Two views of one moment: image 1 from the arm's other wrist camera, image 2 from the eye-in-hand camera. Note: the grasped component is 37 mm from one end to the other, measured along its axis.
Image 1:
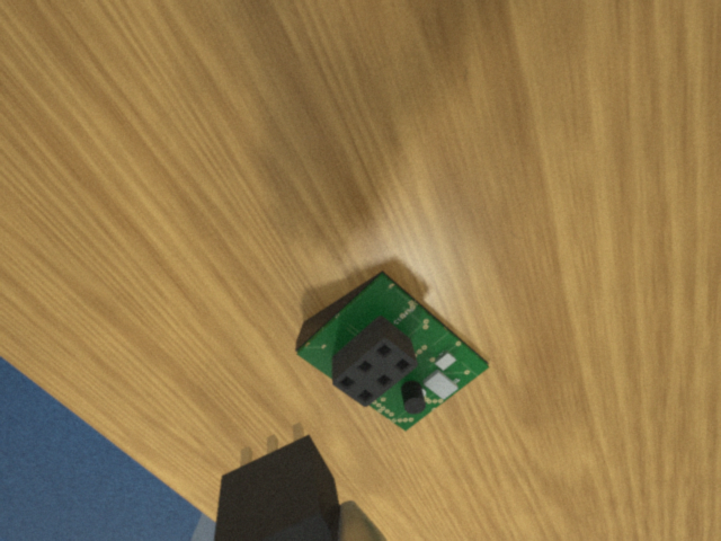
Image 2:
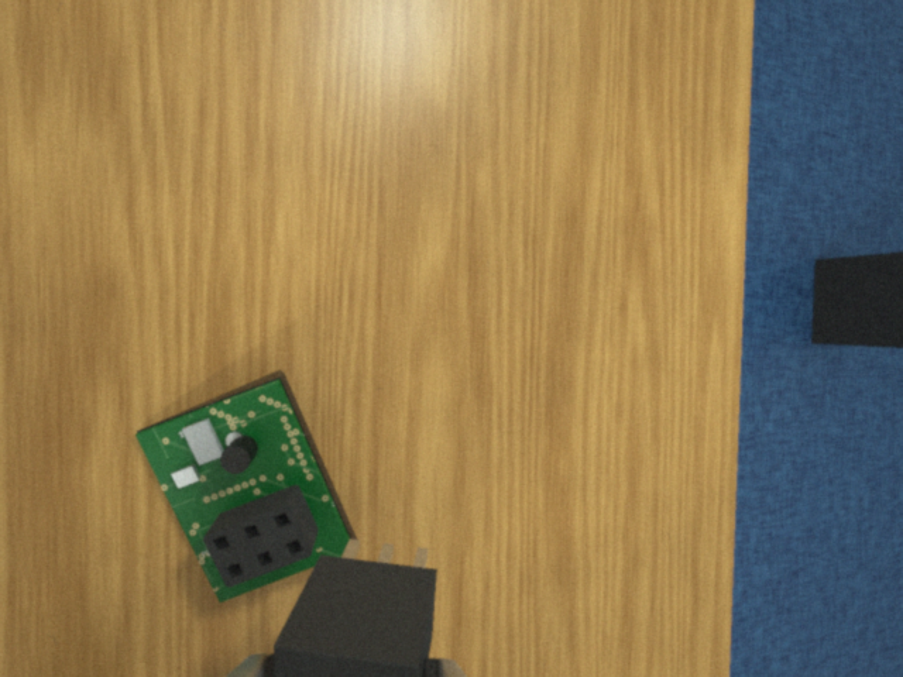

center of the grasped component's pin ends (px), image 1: (278, 448)
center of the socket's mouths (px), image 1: (374, 374)
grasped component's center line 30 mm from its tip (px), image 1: (282, 535)
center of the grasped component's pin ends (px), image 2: (387, 563)
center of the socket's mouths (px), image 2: (257, 546)
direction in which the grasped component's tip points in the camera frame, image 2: [0.10, -0.25, 0.96]
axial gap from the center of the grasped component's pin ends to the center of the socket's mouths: 0.0128 m
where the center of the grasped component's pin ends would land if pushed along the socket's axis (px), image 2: (389, 535)
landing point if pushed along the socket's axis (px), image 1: (282, 416)

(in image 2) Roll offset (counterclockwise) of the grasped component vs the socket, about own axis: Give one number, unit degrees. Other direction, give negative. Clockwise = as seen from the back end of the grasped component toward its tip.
-24

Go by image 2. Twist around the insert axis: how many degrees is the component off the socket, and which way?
24°, clockwise

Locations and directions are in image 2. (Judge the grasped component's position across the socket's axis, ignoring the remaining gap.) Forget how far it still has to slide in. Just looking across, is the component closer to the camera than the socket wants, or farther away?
closer

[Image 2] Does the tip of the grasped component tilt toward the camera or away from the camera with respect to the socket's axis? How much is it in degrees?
toward, 7 degrees

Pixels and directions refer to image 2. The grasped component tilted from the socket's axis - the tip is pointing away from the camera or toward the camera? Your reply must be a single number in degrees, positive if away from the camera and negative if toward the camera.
-7

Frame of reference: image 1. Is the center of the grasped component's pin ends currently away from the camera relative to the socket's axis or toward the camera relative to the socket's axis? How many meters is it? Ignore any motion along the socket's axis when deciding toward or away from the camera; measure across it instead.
away, 0.0162 m

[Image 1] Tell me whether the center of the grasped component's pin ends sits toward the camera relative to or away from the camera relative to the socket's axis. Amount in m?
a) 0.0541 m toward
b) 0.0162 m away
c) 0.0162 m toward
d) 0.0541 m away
b
